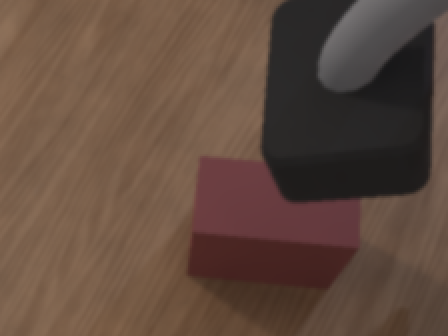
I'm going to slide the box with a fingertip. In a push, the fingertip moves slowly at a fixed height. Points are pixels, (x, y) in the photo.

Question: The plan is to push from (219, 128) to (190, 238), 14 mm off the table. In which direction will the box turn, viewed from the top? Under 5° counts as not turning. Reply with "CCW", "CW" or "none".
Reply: CCW
